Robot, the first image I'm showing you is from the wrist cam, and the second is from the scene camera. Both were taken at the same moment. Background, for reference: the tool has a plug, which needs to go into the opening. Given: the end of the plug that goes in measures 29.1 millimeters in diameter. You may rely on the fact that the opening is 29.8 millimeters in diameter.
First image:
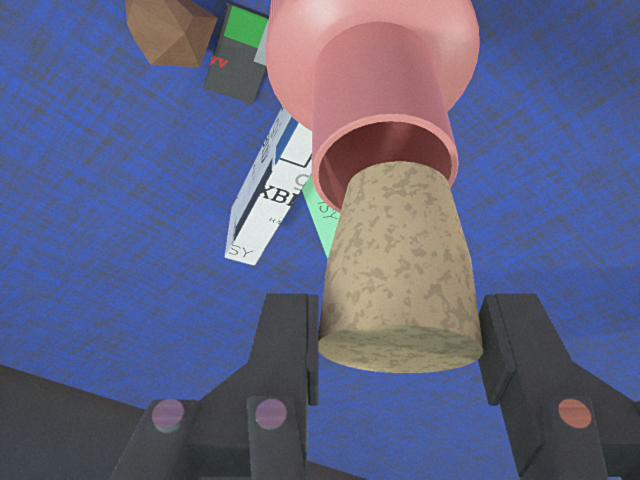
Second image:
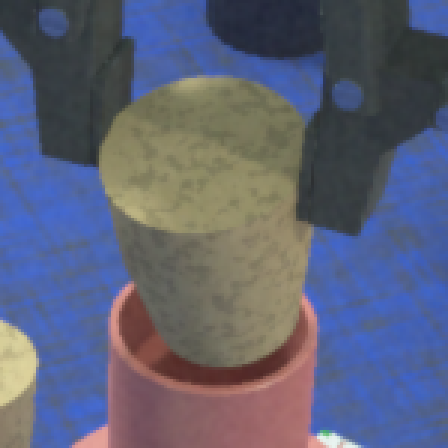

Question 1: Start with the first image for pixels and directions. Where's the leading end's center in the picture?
[397, 192]

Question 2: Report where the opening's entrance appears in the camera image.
[384, 174]

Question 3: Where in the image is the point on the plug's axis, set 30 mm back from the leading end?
[398, 321]

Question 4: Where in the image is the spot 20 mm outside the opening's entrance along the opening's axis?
[392, 243]

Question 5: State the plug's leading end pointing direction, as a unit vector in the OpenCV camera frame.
[0.07, -0.88, 0.47]

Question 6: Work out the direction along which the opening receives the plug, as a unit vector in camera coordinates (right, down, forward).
[0.00, -0.77, 0.64]

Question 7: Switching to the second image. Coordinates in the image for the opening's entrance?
[213, 323]

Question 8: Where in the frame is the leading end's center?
[227, 311]

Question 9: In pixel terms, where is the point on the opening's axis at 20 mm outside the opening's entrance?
[217, 223]

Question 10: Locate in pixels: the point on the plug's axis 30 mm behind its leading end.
[207, 181]

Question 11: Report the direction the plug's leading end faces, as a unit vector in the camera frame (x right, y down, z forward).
[0.14, 0.56, 0.82]

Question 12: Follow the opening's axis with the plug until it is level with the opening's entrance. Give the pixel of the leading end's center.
[226, 331]

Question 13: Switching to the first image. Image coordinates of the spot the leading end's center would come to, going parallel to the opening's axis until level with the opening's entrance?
[395, 178]

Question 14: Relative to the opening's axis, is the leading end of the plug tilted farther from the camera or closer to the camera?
closer

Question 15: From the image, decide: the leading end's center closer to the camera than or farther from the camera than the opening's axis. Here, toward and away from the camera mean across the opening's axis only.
farther

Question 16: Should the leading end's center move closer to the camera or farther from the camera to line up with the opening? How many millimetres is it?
closer, 1.7 mm

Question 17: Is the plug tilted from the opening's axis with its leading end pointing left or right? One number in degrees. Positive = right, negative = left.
6

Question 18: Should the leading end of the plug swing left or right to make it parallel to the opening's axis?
left
